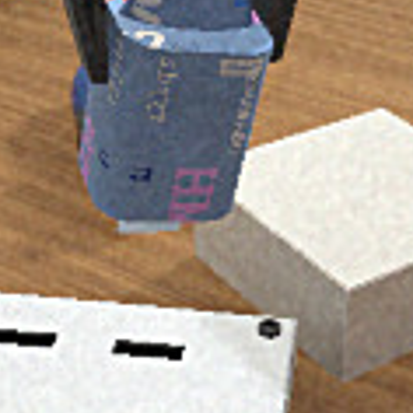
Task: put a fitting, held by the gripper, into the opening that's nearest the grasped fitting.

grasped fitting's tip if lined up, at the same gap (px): (142, 238)
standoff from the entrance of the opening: 28.1 mm
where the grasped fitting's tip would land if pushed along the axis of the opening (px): (151, 338)
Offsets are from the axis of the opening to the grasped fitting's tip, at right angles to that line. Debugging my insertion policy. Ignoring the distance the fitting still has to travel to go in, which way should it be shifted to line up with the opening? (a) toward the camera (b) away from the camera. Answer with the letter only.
a
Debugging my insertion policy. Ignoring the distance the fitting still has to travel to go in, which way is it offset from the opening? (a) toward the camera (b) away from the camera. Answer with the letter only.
b
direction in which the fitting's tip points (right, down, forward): [-0.23, 0.80, 0.56]
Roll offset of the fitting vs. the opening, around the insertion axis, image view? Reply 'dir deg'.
ccw 27
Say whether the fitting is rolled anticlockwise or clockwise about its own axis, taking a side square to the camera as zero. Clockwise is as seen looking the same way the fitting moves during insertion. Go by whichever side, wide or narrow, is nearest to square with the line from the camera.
anticlockwise
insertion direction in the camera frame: [-0.04, 0.84, 0.54]
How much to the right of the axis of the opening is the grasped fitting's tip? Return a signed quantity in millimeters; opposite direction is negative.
0.9
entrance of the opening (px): (148, 349)
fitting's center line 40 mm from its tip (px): (181, 50)
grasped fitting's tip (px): (146, 228)
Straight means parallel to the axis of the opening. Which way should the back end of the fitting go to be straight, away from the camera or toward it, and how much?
Away from the camera, 3 degrees.
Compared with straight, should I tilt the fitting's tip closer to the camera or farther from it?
Closer to the camera.
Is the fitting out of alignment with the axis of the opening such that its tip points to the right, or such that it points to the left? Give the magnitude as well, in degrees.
left, 11°
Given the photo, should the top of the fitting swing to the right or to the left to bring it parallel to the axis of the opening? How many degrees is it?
left, 11°
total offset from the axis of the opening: 3.8 mm
